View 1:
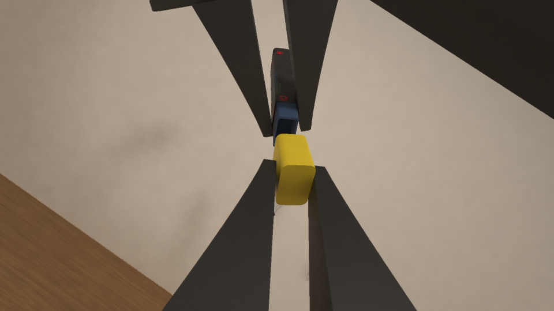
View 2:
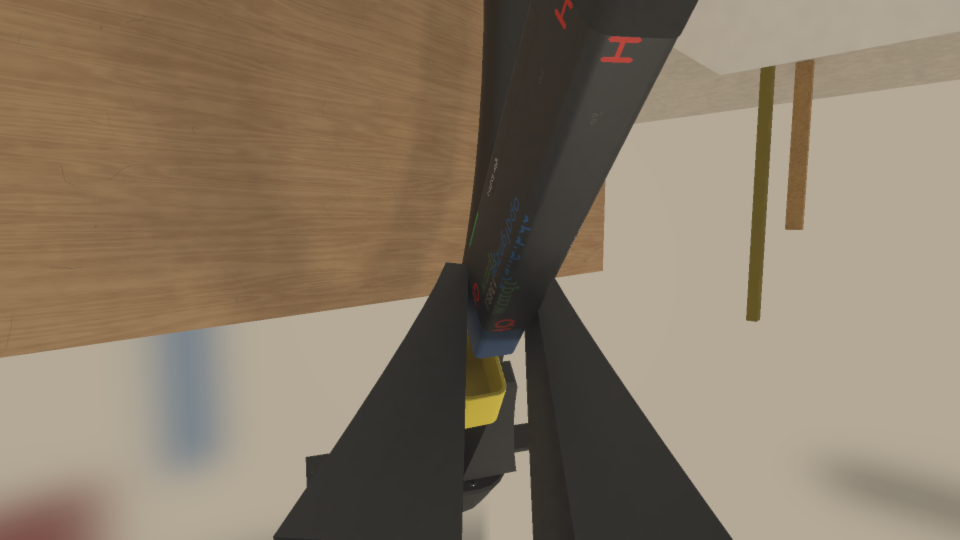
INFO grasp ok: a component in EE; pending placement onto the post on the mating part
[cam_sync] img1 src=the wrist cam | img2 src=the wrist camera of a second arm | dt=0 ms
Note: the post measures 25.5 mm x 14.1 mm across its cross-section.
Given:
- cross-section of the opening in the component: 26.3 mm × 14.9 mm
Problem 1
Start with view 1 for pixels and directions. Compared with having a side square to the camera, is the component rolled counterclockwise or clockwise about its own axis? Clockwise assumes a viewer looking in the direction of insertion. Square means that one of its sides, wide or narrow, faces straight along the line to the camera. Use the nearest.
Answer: Clockwise
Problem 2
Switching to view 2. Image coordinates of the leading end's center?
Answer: [475, 361]
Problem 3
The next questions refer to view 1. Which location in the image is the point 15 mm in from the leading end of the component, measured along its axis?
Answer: [291, 170]
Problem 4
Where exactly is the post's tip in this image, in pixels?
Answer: [285, 133]
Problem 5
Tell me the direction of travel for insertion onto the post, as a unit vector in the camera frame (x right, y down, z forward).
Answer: [-0.02, -0.65, 0.76]
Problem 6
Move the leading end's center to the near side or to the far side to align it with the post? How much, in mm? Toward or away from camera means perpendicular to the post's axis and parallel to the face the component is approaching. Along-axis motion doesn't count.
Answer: 2.4 mm to the far side
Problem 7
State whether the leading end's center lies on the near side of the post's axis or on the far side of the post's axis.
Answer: Near side
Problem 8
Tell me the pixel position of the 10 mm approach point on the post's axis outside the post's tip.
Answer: [286, 142]
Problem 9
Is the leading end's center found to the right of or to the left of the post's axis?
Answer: Right
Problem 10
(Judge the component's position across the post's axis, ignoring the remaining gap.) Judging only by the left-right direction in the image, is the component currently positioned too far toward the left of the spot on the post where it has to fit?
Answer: No
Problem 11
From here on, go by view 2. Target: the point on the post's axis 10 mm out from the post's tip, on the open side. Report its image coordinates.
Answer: [481, 336]
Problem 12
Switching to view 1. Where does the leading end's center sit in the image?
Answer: [288, 154]
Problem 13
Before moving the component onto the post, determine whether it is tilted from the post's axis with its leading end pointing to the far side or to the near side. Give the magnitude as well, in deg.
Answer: 1 deg to the far side
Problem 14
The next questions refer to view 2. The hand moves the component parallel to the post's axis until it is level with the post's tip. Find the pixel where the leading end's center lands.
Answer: [488, 328]
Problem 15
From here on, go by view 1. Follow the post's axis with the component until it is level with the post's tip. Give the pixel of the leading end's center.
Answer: [286, 130]
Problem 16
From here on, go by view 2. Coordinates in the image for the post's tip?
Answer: [486, 322]
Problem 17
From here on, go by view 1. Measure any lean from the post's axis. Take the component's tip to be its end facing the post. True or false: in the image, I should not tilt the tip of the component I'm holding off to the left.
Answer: True
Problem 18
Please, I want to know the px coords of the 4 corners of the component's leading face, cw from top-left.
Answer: [276, 133], [307, 134], [298, 172], [270, 171]
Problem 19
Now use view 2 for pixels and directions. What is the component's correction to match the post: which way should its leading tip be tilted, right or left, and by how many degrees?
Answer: Right, 5 degrees
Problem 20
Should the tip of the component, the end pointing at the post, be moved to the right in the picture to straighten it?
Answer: Yes
